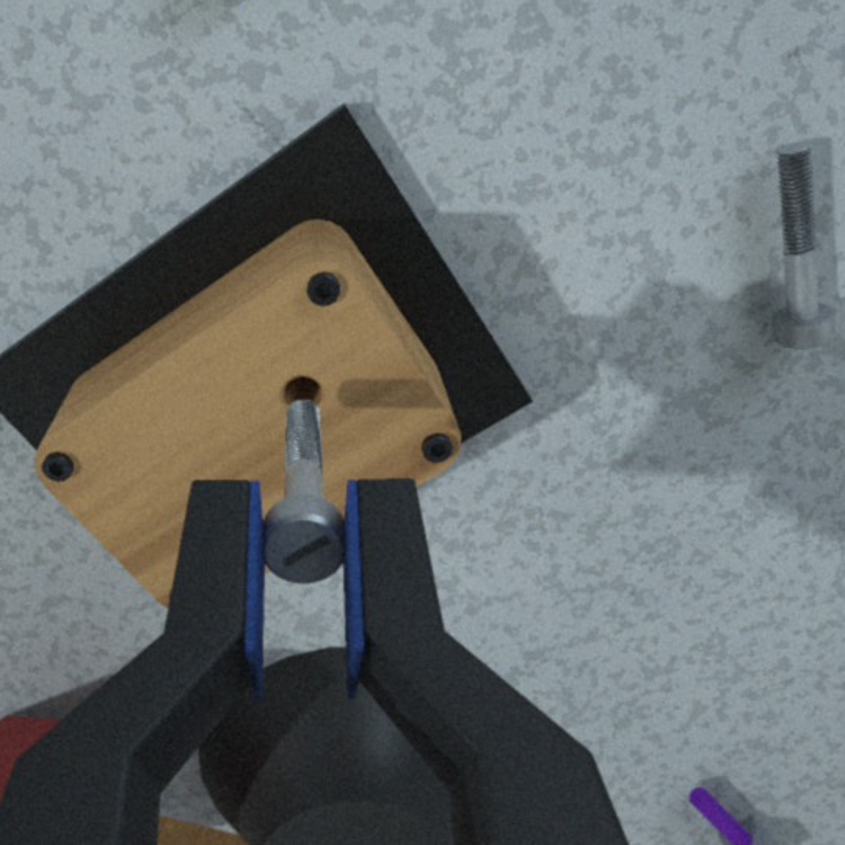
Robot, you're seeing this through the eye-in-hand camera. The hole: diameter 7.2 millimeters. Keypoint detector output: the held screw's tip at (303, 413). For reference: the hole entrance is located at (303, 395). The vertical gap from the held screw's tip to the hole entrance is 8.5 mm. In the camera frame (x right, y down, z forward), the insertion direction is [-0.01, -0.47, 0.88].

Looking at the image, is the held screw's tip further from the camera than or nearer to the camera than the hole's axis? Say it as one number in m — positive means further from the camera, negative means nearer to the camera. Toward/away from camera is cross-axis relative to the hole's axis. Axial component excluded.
-0.0005
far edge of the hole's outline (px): (303, 413)
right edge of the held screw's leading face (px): (319, 413)
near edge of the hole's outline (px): (302, 378)
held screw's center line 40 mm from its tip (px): (303, 547)
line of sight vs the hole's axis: 25°
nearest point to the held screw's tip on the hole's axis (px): (303, 416)
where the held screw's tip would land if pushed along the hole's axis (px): (302, 393)
